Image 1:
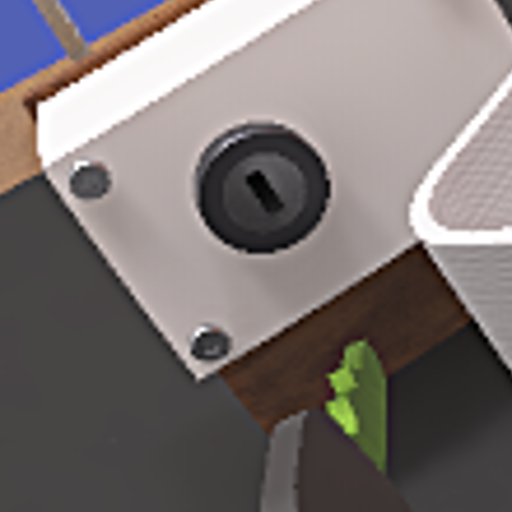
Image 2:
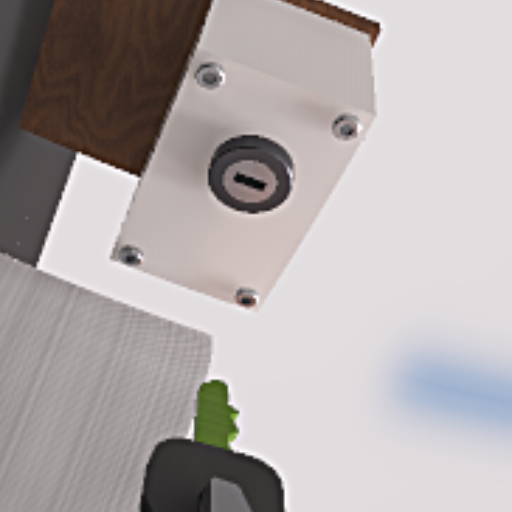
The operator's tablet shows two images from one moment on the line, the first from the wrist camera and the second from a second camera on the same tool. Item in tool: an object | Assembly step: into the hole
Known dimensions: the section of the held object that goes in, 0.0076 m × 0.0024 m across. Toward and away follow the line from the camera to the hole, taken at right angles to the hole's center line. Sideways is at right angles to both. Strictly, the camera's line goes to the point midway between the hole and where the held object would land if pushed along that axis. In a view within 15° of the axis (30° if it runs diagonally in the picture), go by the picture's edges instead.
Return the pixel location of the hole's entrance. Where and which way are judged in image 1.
(264, 193)
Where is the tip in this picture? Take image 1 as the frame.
(360, 350)
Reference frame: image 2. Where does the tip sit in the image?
(218, 385)
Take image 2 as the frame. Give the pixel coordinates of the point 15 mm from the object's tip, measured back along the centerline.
(216, 433)
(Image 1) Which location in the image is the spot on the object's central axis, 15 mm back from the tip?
(355, 428)
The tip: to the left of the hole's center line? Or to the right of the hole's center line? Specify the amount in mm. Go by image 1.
0.7 mm left
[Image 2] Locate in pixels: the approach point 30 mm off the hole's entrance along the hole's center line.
(235, 263)
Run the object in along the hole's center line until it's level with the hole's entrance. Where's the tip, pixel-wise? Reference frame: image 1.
(257, 190)
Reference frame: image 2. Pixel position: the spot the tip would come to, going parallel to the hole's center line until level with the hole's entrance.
(254, 181)
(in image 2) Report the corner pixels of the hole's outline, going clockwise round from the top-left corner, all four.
(236, 172), (267, 183), (262, 191), (232, 180)
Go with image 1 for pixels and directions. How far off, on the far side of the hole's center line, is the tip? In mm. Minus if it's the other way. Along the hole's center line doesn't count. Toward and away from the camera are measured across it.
-1.1
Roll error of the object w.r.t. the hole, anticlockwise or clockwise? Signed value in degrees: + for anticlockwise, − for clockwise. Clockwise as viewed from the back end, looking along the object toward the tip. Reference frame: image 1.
+3
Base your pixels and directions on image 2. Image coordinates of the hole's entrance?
(249, 181)
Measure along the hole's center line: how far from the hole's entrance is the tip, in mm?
64.7 mm
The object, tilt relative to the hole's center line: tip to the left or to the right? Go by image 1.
Right
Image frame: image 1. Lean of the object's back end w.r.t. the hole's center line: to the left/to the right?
Left
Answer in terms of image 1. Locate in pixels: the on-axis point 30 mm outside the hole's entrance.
(304, 255)
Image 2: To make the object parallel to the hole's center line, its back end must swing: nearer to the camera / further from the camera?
Further
